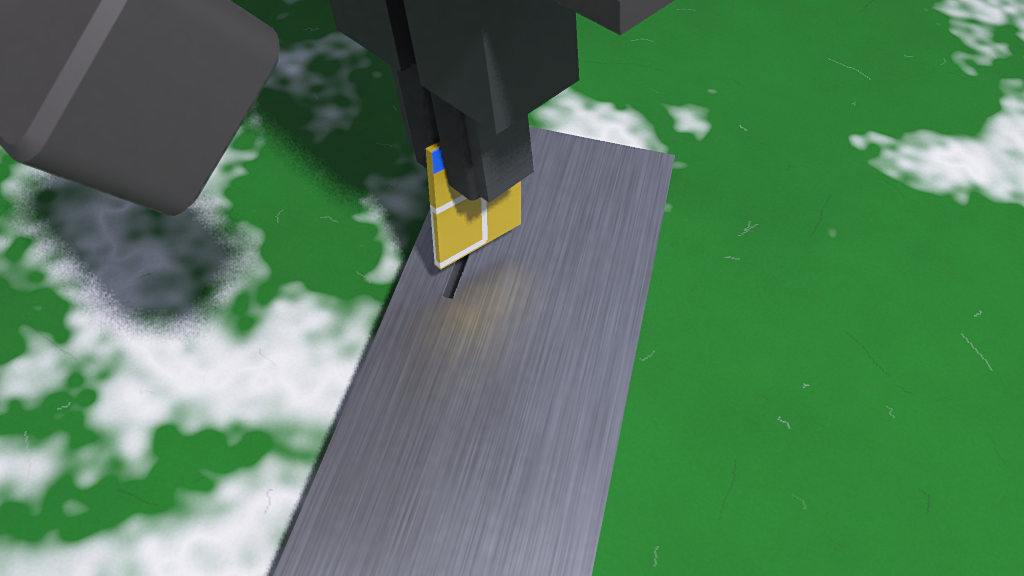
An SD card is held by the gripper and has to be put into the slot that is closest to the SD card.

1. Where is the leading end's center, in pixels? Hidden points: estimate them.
[478, 244]

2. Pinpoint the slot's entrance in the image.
[461, 259]

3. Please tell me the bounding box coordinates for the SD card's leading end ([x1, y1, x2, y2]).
[434, 220, 520, 270]

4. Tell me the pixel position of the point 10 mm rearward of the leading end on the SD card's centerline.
[477, 210]

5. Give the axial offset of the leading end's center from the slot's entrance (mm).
7.4

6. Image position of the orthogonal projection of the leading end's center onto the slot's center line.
[462, 237]

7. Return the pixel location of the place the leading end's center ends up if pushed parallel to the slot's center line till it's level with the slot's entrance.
[477, 266]

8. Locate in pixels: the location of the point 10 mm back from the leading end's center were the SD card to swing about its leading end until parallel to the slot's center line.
[479, 213]

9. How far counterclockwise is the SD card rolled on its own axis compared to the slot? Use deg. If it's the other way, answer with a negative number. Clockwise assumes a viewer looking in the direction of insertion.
-35

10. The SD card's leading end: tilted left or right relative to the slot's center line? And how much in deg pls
3° right

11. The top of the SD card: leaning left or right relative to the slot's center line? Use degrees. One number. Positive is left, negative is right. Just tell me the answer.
3

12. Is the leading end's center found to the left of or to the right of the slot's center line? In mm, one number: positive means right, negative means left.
3.8

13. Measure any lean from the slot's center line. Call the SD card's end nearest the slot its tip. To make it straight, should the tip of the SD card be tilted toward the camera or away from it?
The tip should be tilted 6° away from the camera.

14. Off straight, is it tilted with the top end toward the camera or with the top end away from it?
Top away

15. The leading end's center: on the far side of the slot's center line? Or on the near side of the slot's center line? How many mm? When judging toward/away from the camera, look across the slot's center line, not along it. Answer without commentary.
2.1 mm to the near side

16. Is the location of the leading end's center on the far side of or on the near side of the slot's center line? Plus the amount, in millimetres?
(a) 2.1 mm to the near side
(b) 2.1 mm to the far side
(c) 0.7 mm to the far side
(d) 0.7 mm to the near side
a
